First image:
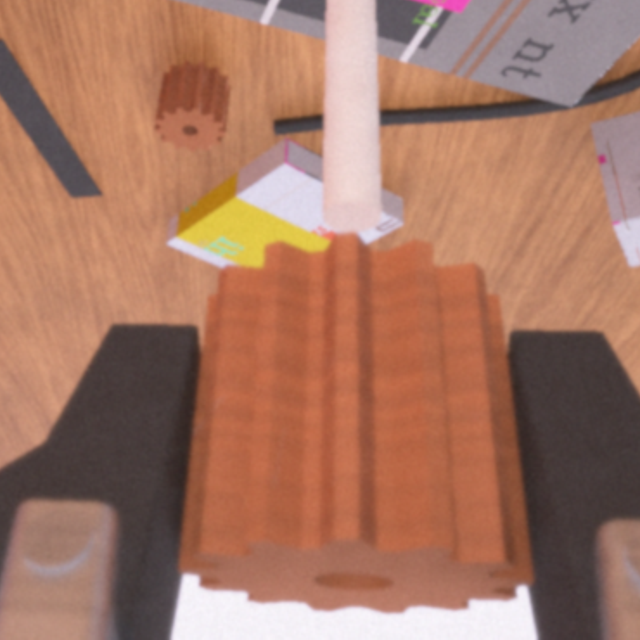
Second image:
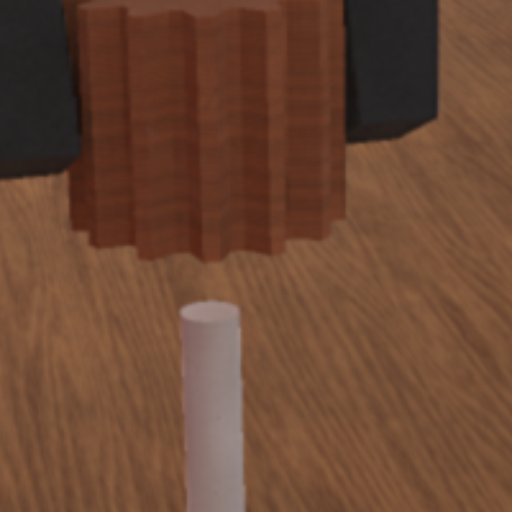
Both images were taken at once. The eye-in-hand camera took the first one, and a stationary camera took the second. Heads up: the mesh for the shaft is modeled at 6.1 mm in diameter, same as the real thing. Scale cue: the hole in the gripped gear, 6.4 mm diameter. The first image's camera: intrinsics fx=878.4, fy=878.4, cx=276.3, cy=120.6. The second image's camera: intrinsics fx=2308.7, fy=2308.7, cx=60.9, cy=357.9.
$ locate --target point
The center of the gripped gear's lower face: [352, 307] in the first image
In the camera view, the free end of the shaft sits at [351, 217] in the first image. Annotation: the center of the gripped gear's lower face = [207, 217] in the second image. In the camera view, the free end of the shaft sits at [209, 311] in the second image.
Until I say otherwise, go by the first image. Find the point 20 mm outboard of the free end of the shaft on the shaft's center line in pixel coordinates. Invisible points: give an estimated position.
[352, 407]

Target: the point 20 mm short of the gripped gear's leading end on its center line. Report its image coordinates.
[353, 528]

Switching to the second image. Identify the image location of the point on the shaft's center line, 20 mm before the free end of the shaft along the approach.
[204, 124]

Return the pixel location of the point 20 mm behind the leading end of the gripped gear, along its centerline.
[201, 23]

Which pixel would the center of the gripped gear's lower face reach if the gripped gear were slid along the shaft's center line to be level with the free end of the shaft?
[209, 311]

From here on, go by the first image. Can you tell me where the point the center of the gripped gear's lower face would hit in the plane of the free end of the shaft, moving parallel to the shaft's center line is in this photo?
[351, 217]

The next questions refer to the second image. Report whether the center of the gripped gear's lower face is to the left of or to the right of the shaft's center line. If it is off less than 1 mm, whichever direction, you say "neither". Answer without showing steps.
neither

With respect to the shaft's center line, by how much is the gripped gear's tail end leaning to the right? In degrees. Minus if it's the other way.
0
